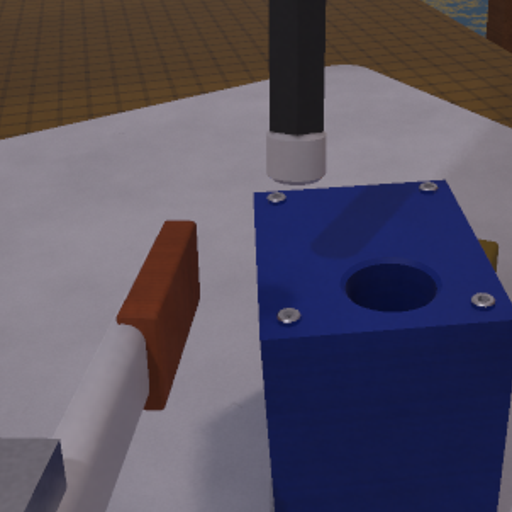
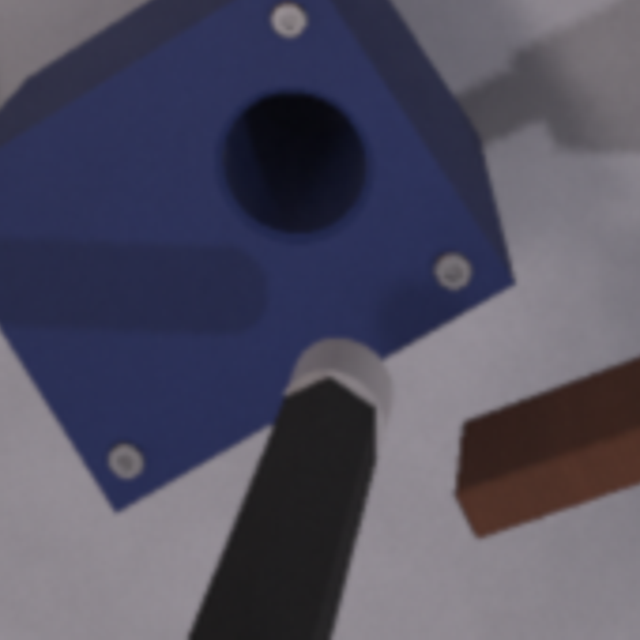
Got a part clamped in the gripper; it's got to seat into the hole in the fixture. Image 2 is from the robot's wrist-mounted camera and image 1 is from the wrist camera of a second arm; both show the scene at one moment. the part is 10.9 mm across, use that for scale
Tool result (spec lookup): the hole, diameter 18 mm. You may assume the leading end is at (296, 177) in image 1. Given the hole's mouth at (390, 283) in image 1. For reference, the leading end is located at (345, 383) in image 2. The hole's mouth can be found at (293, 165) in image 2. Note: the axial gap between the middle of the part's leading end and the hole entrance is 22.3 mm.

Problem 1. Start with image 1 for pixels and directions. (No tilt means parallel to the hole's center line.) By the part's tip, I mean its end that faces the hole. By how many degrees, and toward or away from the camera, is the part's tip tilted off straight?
8 degrees, toward the camera.

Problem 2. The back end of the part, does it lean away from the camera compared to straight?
Yes

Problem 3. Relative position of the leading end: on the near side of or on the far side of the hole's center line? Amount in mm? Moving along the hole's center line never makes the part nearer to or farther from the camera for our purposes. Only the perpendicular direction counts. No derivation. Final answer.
Far side, 1 mm

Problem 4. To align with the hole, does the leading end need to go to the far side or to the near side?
Near side

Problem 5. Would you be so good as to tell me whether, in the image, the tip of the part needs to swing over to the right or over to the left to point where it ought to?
It needs to swing 3° over to the right.

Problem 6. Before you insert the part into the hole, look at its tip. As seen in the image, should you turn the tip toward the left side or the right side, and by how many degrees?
The right side, 3 degrees
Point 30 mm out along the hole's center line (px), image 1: (393, 139)
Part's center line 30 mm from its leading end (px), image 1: (296, 6)
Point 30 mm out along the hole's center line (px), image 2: (278, 259)
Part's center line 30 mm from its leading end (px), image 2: (291, 547)
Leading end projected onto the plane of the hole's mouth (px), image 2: (348, 298)
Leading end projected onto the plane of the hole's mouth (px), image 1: (301, 280)

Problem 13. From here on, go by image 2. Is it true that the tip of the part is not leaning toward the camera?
No

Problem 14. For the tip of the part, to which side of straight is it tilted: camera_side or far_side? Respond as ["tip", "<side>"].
["tip", "camera_side"]
